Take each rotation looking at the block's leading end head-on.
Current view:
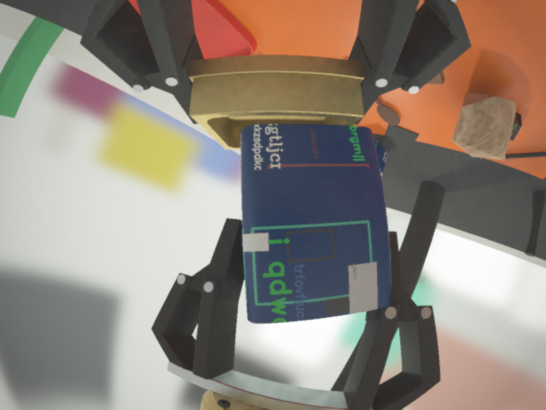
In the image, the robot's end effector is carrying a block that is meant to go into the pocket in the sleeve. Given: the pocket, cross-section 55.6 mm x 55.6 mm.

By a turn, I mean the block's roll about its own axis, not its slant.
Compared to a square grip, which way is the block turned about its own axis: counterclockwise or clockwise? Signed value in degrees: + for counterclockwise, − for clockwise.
18
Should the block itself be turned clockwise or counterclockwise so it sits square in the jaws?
Clockwise
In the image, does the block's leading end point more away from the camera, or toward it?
Away
